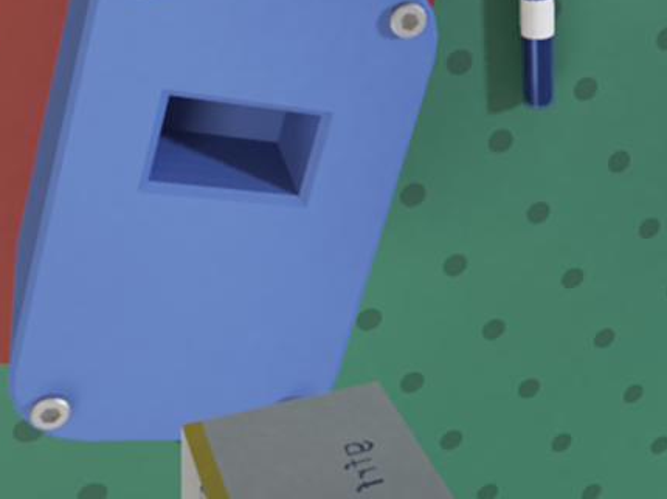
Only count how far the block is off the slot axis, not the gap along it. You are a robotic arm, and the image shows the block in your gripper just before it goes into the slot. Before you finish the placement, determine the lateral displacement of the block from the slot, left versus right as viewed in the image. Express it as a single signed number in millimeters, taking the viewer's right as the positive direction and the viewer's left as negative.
-3.6 mm

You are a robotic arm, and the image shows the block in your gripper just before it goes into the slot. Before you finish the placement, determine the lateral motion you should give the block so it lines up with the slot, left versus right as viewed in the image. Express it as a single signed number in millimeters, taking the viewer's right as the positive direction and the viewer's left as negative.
+3.6 mm

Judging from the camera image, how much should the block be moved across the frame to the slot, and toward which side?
3.6 mm toward the right

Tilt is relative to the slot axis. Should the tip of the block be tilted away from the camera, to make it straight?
No

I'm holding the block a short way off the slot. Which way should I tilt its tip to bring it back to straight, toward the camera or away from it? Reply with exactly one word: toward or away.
toward

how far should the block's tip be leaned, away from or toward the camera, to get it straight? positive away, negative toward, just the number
-3.6°

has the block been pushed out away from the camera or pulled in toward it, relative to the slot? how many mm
pulled in toward the camera, 5.4 mm

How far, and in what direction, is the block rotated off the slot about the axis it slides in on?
11.9 degrees counterclockwise

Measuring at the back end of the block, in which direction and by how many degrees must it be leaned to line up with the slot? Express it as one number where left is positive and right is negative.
+6.2°

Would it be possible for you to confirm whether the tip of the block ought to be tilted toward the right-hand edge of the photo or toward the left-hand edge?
It ought to be tilted toward the right-hand edge.
